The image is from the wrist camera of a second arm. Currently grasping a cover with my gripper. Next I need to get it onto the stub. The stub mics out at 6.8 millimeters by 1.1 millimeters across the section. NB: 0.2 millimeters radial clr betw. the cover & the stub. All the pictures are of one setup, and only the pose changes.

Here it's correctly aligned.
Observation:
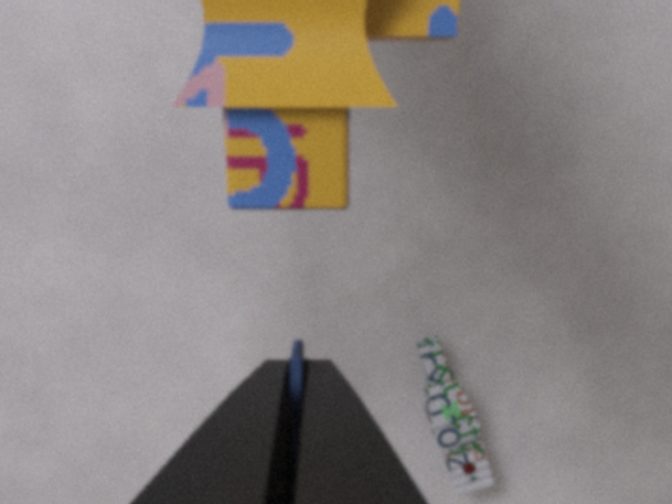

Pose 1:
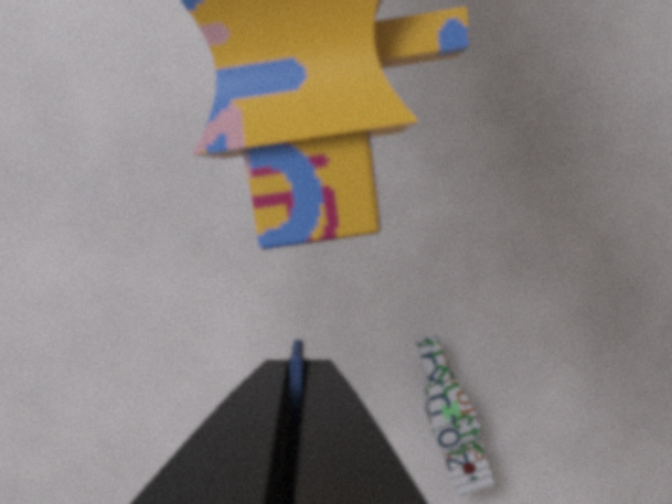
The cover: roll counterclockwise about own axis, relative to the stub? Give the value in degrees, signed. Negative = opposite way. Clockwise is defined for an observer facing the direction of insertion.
0
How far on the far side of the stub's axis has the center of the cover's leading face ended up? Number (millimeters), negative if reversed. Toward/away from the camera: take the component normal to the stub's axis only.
-3.0
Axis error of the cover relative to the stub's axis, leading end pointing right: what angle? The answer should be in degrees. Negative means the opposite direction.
8
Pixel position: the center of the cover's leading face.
x=322, y=235
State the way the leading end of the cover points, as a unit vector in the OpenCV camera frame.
[0.14, 0.94, 0.33]

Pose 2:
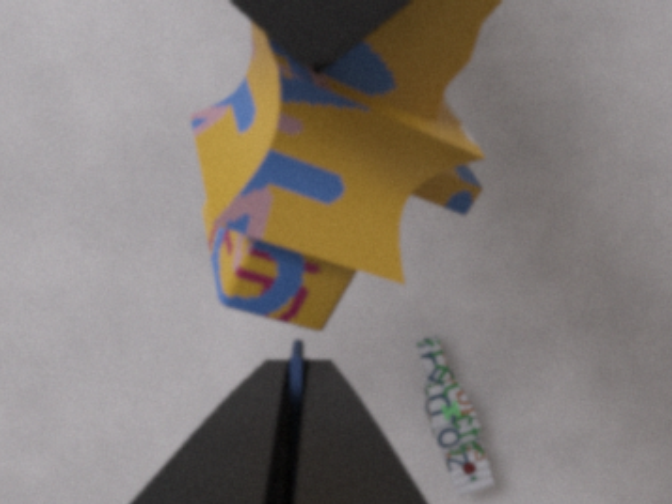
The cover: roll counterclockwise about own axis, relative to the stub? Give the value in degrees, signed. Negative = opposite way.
18
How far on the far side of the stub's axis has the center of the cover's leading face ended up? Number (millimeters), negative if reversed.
-1.1
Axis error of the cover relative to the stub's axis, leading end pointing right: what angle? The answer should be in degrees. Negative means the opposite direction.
-25
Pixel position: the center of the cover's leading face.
x=259, y=269
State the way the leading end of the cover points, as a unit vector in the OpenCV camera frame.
[-0.45, 0.66, 0.60]

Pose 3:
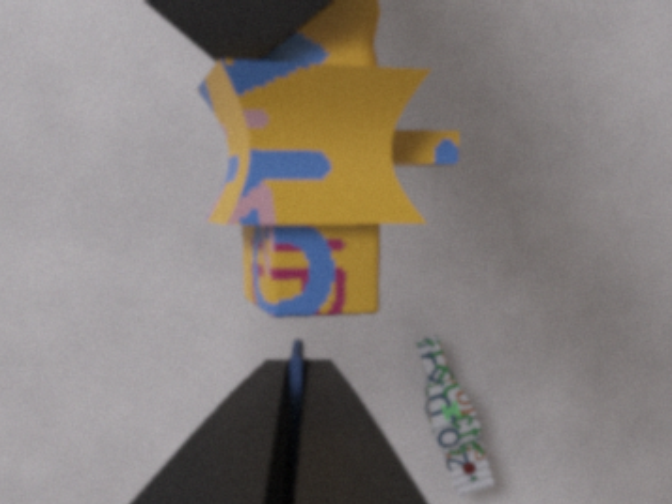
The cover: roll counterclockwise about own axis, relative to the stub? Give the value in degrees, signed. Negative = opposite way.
15
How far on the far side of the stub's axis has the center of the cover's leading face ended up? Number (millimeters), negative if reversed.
0.8
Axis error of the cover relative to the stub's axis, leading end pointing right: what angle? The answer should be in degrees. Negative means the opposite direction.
0
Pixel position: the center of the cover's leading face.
x=307, y=305
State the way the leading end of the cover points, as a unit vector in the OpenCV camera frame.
[0.00, 0.95, 0.30]

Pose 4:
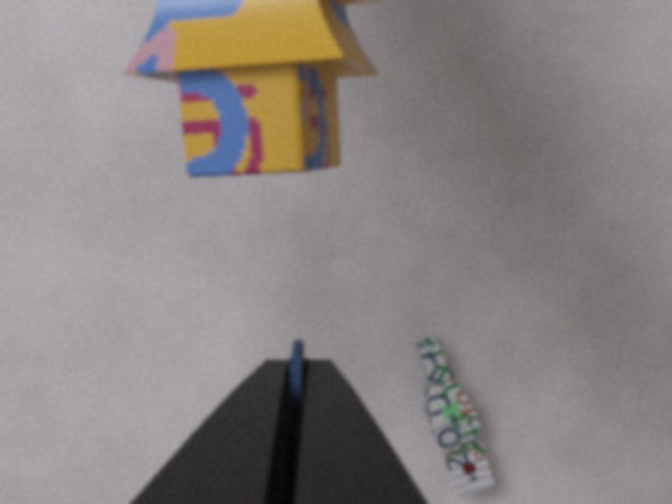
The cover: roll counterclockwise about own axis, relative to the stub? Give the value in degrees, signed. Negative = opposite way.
-11
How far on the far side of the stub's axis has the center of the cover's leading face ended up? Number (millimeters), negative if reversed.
-1.0
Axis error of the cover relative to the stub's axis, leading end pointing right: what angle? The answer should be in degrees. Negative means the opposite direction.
2
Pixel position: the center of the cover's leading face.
x=270, y=171
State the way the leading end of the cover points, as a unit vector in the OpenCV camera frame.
[0.05, 0.93, 0.35]

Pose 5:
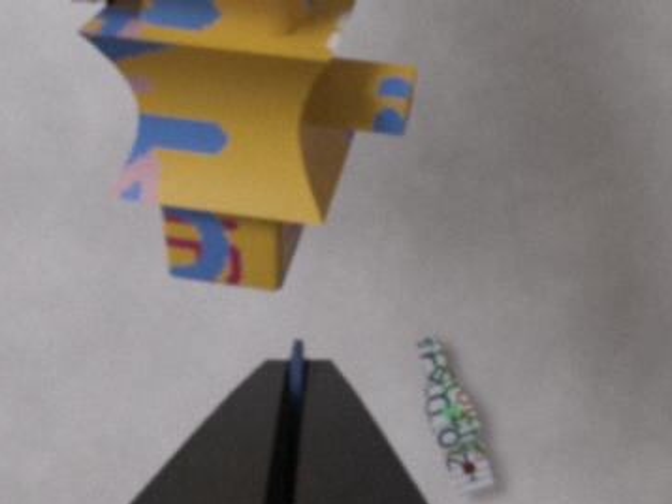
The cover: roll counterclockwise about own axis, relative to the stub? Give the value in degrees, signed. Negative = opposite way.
-9
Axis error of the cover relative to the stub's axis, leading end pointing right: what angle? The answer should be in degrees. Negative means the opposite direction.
-1
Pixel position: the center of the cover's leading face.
x=245, y=239
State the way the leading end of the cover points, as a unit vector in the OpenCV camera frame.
[-0.05, 0.69, 0.72]

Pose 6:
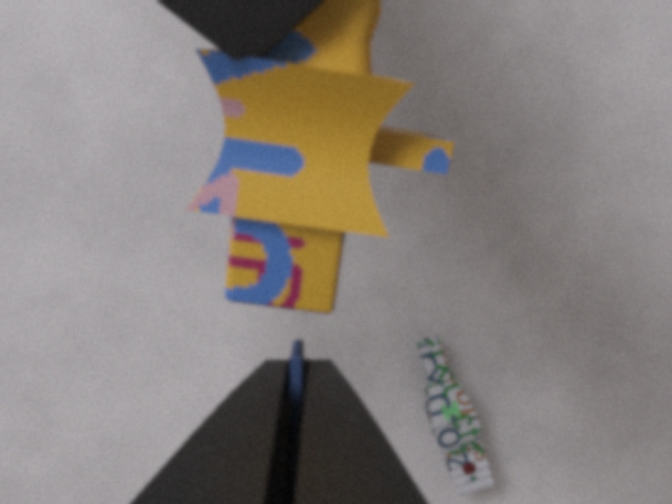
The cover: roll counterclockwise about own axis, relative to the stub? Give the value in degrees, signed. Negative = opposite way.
3
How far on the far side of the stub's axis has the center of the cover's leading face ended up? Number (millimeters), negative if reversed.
3.9
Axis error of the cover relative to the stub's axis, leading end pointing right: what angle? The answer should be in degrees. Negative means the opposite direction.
-8
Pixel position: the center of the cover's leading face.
x=280, y=286
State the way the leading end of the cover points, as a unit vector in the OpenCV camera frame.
[-0.14, 0.89, 0.44]

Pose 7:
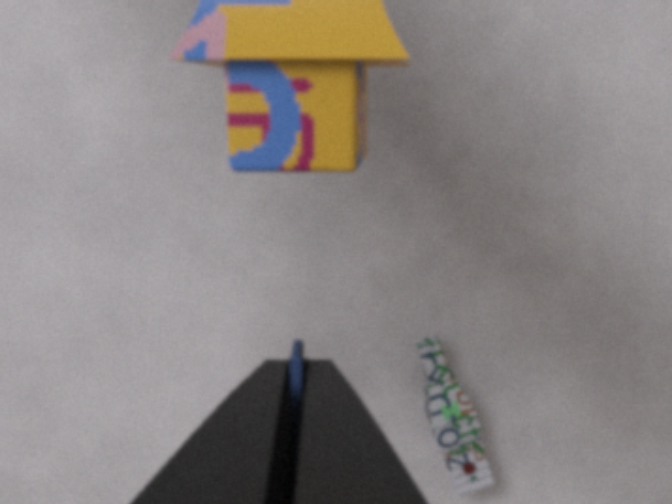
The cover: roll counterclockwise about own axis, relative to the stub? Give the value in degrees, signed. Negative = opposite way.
-4
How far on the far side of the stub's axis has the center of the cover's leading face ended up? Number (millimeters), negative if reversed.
-3.6
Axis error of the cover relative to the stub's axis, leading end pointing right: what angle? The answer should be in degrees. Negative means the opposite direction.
0
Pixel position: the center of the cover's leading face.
x=304, y=164
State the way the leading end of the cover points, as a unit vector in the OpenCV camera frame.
[0.00, 0.91, 0.40]
